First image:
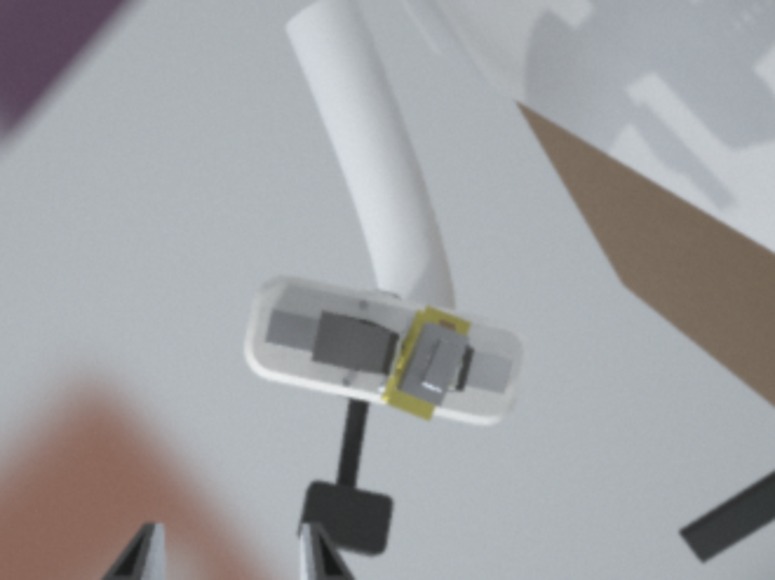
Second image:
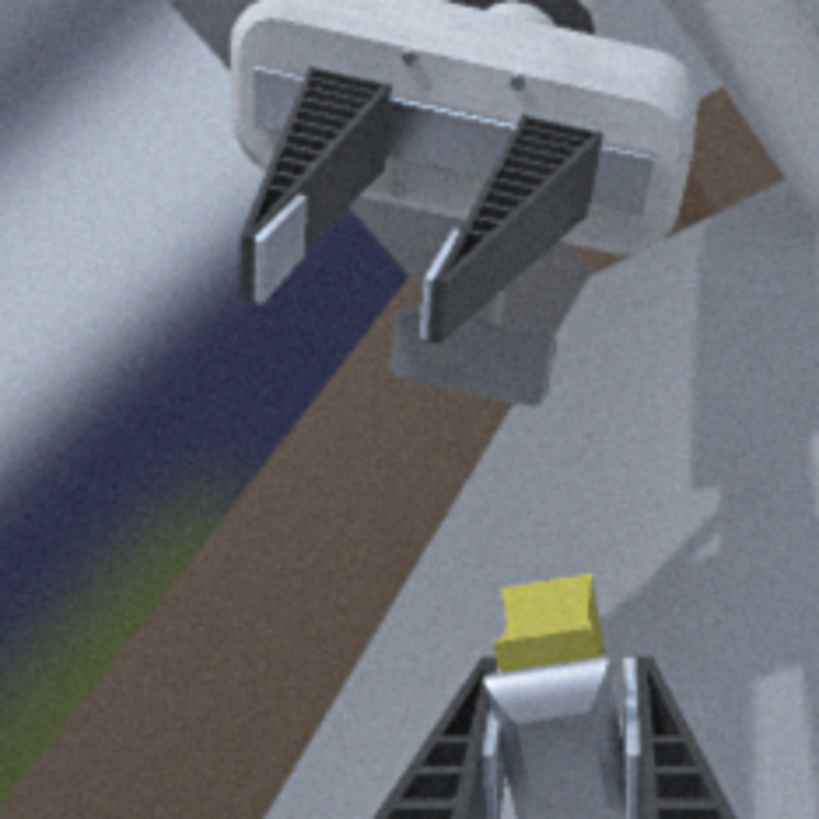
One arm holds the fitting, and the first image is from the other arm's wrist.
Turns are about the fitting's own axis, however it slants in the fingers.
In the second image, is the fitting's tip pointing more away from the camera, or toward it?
away
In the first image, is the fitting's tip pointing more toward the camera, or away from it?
toward
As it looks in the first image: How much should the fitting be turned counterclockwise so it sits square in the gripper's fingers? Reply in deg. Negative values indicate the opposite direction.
9
